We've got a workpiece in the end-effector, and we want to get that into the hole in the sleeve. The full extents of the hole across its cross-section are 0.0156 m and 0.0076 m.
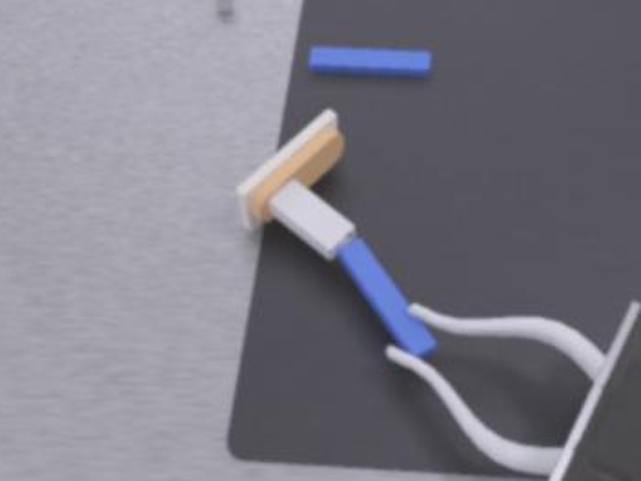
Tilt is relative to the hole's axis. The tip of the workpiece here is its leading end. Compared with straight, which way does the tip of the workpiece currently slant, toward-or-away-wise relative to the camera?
Away from the camera
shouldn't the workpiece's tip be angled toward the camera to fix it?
yes
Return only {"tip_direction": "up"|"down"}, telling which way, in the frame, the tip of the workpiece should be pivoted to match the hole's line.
{"tip_direction": "down"}
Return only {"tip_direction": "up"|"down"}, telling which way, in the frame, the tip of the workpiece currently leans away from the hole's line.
{"tip_direction": "up"}
